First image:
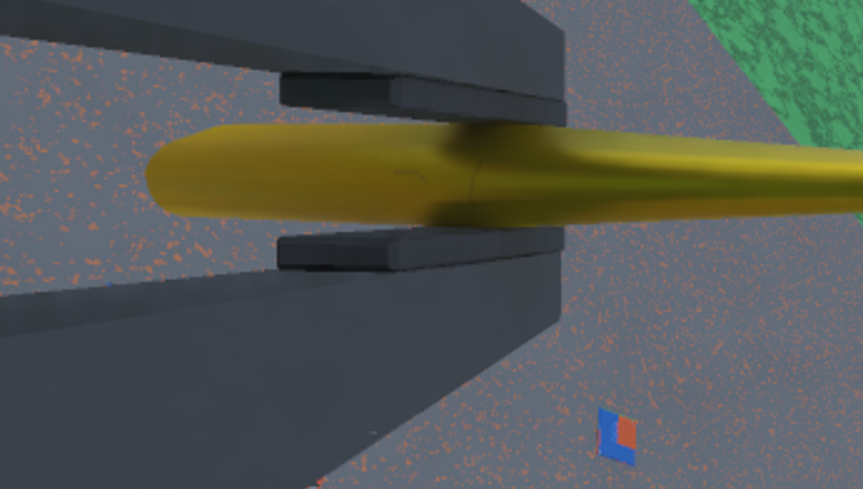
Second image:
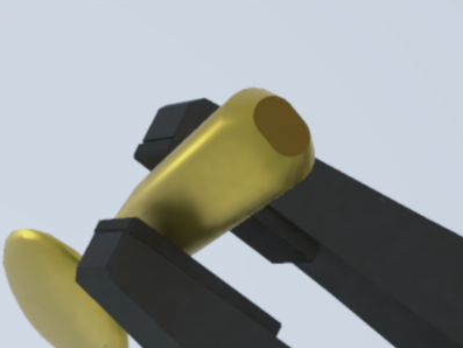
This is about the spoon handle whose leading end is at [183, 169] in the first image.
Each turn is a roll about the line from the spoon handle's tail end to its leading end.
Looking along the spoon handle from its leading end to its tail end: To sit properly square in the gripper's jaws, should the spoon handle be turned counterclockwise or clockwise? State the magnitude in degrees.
22 deg counterclockwise
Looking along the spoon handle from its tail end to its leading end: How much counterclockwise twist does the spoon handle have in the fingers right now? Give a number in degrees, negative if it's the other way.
22
